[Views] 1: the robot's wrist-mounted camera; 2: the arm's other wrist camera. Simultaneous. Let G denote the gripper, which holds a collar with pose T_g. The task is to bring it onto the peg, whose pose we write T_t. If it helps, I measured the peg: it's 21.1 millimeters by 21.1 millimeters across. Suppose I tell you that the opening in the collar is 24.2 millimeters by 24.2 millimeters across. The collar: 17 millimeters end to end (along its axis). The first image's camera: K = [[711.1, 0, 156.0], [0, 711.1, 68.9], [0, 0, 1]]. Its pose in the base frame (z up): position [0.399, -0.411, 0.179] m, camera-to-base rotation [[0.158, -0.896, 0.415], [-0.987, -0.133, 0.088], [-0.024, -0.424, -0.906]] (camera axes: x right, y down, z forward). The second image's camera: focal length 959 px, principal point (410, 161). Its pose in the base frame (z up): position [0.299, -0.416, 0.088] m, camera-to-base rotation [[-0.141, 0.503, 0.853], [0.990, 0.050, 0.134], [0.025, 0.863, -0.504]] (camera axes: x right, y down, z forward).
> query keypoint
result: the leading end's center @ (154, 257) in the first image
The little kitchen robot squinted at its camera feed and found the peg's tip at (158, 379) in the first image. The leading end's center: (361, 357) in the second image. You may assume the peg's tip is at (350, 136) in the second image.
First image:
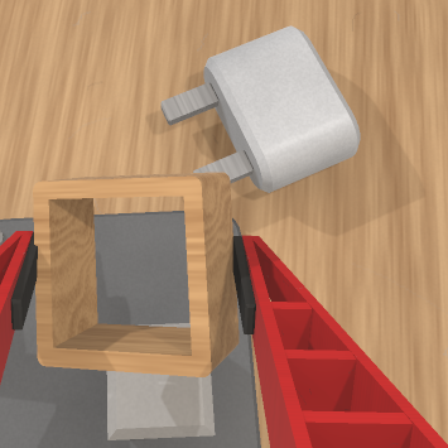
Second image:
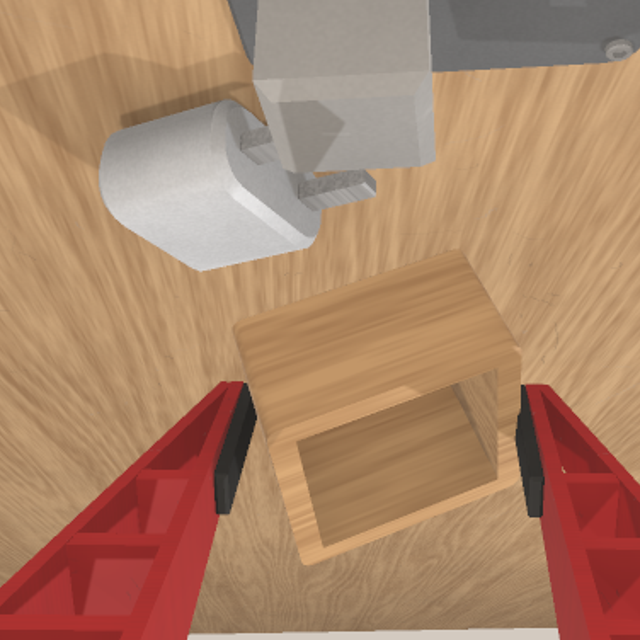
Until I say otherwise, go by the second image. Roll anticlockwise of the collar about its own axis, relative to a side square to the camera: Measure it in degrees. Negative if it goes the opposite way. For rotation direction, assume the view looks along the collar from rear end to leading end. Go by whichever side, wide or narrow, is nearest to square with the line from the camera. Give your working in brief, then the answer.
Across its leading end, its midline runs from (251, 396) to (465, 321)
Square to the camera, that would run from (255, 406) to (464, 310)
So it's rolled about 9° clockwise
Answer: -9
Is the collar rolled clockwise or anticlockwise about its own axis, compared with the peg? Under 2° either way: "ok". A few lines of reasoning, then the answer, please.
Across its leading end, its midline runs from (251, 396) to (465, 321)
Matched to the peg, that would run from (252, 400) to (465, 316)
So it's rolled about 3° clockwise
Answer: Clockwise
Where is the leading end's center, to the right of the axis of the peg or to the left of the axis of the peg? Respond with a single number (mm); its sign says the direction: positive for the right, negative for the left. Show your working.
Leading end at (361, 357), peg at (350, 136)
Gap along the axis ≈ 22.4 mm
Pushed straight on, it lands at (361, 208)
Its miss has a component of 11.4 px to the right
Scale that way ≈ 7.36 px/mm
Offset = 11.4 / 7.36 = 1.5 mm
Answer: 1.5
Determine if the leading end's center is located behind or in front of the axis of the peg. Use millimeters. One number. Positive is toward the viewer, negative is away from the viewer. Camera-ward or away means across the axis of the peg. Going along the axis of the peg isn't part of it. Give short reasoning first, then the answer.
Leading end at (361, 357), peg at (350, 136)
Gap along the axis ≈ 22.4 mm
Pushed straight on, it lands at (361, 208)
Its miss has a component of 71.5 px away from the viewer
Scale that way ≈ 3.62 px/mm
Offset = 71.5 / 3.62 = 19.8 mm
Answer: -19.8
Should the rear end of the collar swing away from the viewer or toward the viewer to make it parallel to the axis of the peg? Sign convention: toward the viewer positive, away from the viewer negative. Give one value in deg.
-20
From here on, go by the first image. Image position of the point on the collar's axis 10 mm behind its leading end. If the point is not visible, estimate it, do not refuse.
(133, 266)
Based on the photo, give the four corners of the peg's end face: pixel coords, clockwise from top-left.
(115, 335), (198, 331), (204, 424), (116, 428)
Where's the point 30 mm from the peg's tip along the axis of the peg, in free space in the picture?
(154, 373)
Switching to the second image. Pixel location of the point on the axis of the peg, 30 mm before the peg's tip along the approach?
(348, 365)
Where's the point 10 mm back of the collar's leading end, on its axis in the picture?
(387, 416)
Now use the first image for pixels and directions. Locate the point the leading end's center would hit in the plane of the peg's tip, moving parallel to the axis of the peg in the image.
(157, 277)
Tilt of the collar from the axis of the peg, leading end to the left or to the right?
Right
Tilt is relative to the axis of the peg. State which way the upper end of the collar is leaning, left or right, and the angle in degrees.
Left, 20 degrees
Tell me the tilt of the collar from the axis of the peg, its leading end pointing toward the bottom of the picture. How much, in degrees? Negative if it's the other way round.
-18
